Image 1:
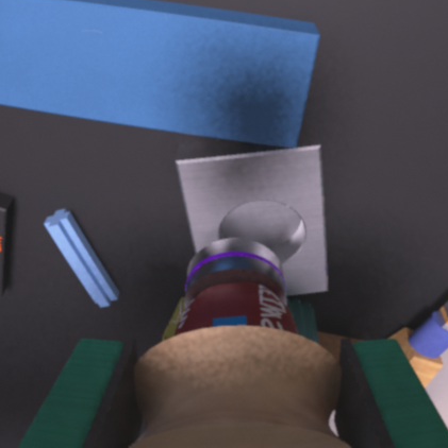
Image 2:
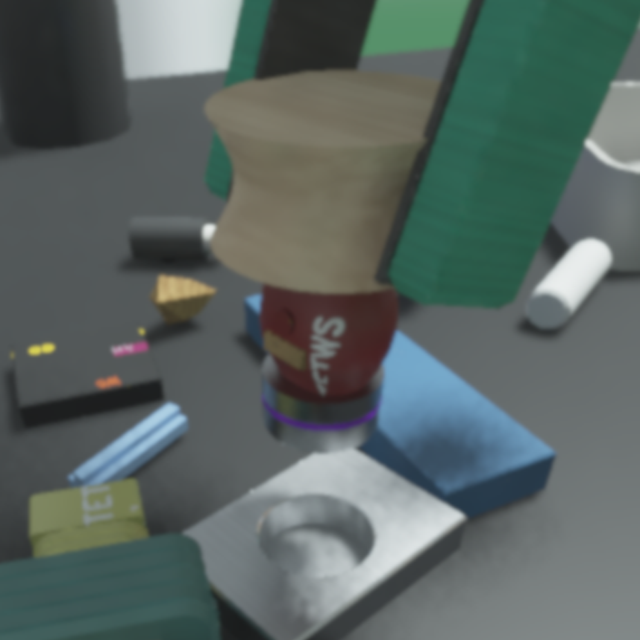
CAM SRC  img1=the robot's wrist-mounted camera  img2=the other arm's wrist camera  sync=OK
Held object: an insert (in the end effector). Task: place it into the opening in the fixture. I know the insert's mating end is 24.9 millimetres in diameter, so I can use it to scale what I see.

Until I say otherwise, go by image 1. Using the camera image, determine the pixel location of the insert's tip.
[235, 273]
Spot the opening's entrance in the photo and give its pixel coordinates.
[262, 236]
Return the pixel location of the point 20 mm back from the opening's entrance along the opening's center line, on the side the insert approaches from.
[264, 280]
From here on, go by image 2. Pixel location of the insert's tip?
[319, 419]
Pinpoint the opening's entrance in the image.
[316, 532]
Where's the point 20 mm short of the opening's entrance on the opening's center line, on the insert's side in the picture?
[318, 464]
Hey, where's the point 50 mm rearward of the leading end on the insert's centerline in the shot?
[337, 177]
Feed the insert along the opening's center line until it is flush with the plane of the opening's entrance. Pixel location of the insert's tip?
[316, 502]
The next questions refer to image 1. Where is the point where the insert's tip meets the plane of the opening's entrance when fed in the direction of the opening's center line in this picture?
[235, 219]
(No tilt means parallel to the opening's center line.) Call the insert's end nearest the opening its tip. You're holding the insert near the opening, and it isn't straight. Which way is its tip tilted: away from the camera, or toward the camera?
away
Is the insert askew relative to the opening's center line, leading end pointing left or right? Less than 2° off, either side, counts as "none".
none
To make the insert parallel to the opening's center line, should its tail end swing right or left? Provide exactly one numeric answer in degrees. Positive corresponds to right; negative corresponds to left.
-1
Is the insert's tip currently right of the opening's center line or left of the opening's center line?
left
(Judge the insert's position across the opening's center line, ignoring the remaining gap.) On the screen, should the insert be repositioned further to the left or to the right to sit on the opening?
It should be repositioned further to the right.
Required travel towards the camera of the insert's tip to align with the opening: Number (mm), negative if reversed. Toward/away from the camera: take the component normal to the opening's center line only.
-6.6
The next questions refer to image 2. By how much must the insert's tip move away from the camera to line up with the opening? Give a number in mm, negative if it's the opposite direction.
-10.3
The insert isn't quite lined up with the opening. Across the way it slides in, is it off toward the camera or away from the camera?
away
